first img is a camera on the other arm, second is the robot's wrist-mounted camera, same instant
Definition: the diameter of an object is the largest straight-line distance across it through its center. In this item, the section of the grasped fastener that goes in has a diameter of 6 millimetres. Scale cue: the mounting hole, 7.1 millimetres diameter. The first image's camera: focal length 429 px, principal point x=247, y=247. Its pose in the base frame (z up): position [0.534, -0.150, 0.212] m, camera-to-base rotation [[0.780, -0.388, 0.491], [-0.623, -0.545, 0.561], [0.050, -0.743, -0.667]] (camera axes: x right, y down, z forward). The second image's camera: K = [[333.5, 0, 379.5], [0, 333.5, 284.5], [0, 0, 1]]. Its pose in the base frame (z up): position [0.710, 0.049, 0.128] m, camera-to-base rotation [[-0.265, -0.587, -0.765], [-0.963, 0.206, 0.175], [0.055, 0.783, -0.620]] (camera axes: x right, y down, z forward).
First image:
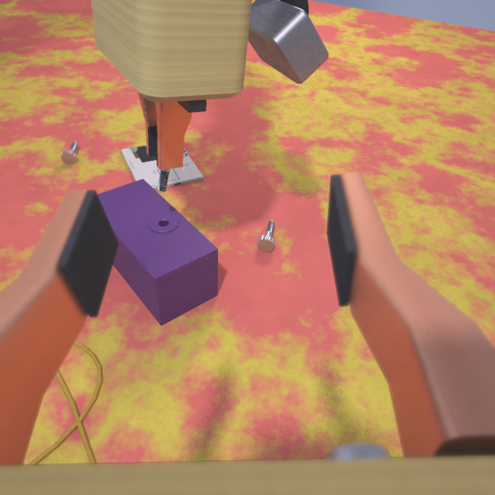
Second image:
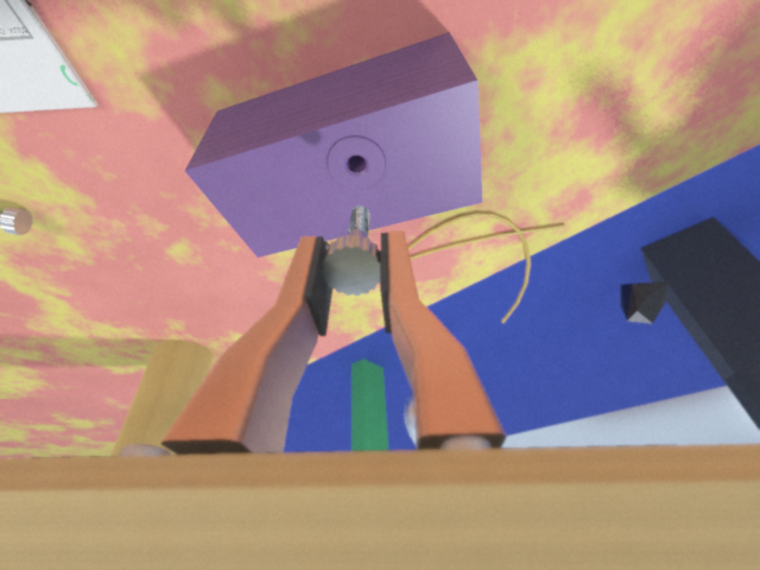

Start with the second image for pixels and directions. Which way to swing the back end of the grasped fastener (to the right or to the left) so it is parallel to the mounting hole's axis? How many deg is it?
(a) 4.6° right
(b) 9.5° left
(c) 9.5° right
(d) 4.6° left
a
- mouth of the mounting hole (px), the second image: x=356, y=165
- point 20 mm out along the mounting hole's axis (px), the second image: x=357, y=200

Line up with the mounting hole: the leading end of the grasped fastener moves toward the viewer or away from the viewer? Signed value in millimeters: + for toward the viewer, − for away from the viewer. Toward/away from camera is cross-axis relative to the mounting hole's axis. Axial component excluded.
-0.8

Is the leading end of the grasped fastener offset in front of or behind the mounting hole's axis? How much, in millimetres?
0.8 mm in front
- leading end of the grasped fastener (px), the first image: x=161, y=190
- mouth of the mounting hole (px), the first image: x=163, y=222
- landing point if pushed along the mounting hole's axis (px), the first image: x=165, y=223
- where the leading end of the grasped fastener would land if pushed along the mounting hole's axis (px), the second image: x=359, y=163

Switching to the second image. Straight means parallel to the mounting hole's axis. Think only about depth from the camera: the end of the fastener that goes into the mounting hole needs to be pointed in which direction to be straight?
Toward the camera
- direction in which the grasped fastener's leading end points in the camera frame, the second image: [0.02, -0.61, 0.79]

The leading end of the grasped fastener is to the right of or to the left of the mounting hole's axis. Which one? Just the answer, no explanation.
right
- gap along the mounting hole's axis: 28.0 mm
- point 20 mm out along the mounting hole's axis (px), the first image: x=161, y=199
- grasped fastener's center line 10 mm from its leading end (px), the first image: x=163, y=176
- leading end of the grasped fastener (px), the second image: x=360, y=214
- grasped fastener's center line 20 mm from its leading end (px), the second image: x=355, y=247

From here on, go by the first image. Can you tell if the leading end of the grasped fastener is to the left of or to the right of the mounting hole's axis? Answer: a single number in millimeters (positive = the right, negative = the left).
1.0

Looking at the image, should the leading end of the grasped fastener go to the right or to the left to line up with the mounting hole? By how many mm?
1.0 mm left

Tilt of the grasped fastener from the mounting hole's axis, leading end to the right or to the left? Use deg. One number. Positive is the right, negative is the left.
-13.0

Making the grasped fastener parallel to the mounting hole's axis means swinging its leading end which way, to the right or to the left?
right
